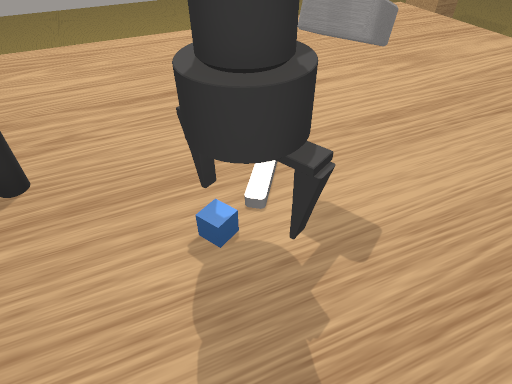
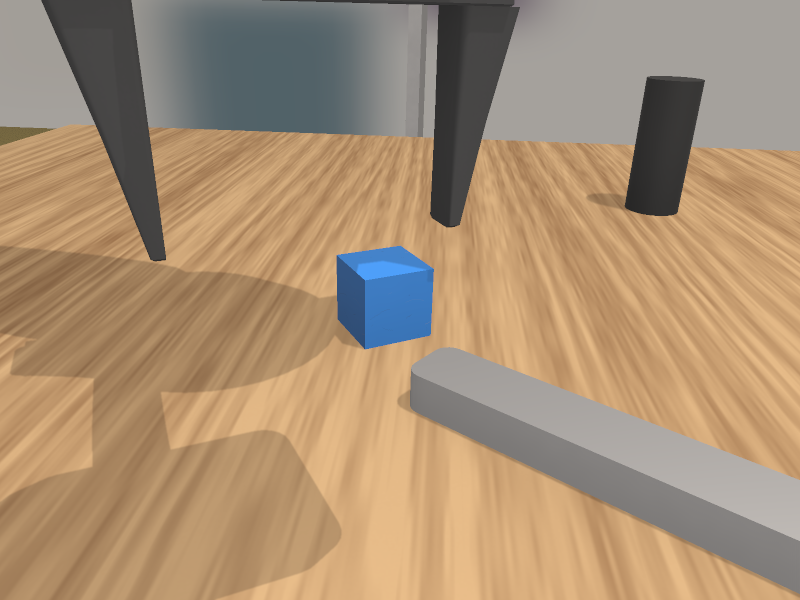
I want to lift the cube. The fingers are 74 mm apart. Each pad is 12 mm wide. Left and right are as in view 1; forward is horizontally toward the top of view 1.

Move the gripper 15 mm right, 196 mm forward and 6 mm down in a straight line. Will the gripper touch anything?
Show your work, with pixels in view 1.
Path of the gripper's tip: (249, 206) to (265, 89)
Height above the table: 35 mm to 29 mm
Nothing is in the way.
Answer: No
